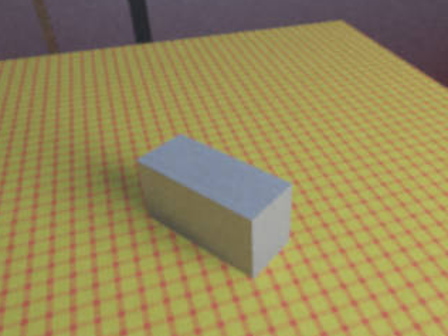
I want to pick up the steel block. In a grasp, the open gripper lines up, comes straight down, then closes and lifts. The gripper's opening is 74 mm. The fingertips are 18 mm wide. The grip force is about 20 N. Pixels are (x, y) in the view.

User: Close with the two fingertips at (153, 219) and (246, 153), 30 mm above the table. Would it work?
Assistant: Yes.
